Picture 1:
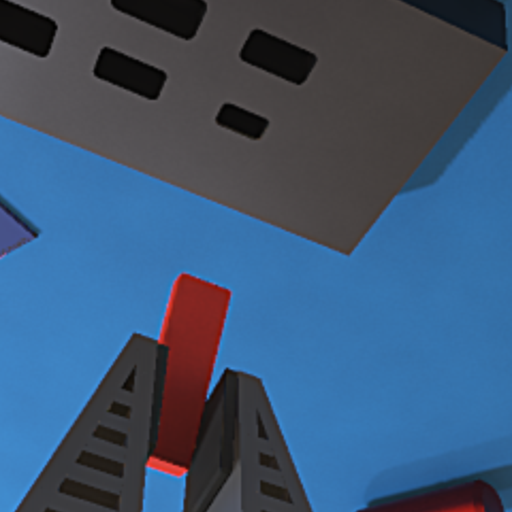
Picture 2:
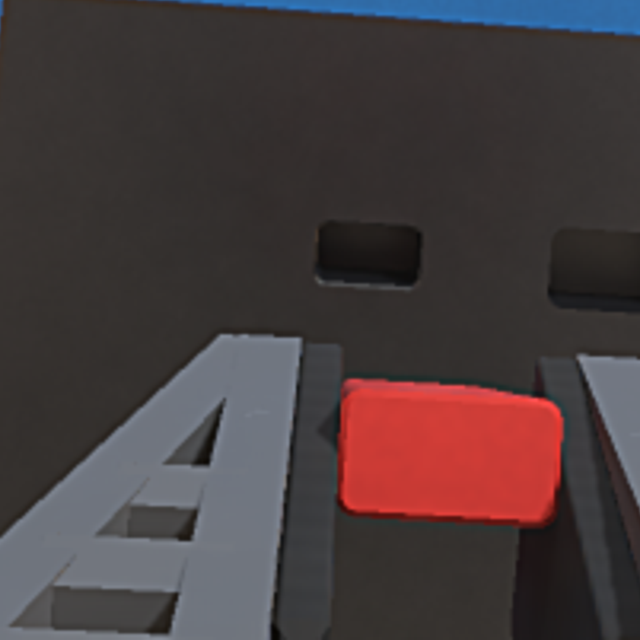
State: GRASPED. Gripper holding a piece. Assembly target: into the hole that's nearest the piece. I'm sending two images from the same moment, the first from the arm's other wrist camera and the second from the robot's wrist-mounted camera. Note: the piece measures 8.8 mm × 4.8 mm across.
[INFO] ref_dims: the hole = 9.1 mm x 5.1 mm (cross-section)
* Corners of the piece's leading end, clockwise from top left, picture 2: (339, 378), (488, 387), (483, 473), (332, 464)
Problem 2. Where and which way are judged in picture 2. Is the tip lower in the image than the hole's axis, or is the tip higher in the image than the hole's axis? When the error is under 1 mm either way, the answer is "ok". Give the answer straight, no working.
Lower
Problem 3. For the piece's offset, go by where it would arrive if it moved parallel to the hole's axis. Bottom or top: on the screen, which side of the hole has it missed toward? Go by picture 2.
bottom
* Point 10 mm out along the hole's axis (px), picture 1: (236, 156)
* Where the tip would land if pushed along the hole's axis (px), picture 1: (236, 109)
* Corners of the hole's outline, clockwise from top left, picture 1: (225, 102), (270, 121), (258, 140), (214, 122)
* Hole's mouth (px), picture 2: (368, 255)
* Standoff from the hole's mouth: 45.2 mm
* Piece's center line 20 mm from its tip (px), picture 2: (432, 443)
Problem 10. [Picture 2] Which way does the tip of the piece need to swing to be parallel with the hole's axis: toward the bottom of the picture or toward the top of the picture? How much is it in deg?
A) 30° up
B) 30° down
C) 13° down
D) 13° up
D
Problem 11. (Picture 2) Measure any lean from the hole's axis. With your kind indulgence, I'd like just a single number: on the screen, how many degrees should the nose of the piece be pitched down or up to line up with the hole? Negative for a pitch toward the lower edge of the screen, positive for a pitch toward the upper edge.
+13°
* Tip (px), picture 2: (411, 425)
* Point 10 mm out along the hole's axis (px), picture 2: (370, 276)
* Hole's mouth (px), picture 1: (242, 121)
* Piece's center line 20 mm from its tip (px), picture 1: (174, 398)
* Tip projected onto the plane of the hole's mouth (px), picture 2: (391, 280)
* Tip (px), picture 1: (202, 287)
